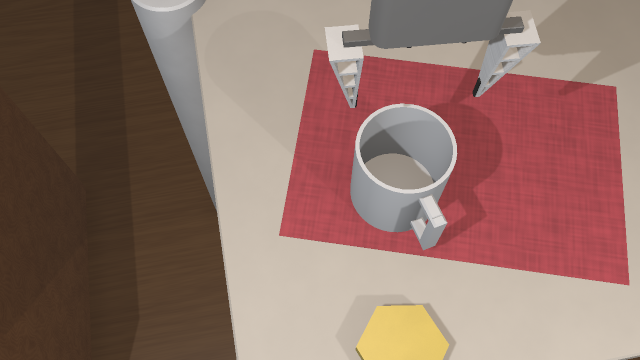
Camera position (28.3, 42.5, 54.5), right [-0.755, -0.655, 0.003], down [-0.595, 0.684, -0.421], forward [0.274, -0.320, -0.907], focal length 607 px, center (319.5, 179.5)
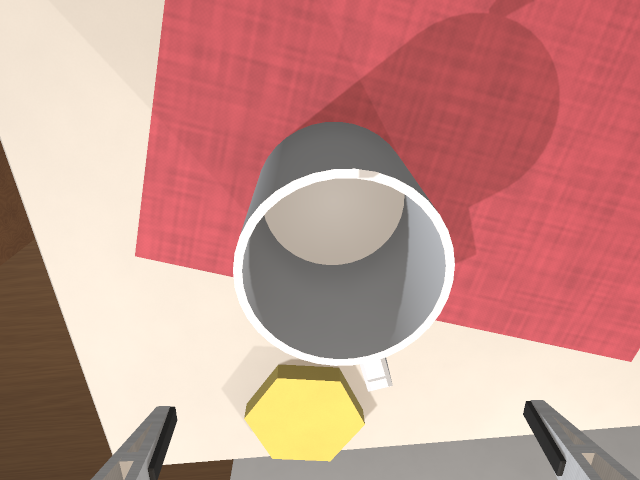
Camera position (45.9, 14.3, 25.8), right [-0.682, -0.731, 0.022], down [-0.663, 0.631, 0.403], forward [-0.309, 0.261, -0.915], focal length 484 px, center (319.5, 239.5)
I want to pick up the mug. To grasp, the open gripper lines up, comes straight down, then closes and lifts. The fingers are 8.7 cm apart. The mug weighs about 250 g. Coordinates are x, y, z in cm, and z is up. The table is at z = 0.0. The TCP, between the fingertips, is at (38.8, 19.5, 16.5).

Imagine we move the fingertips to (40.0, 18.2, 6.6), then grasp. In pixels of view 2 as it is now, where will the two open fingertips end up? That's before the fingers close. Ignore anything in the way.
(232, 206) and (439, 205)

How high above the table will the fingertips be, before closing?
6.6 cm

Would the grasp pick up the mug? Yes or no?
Yes
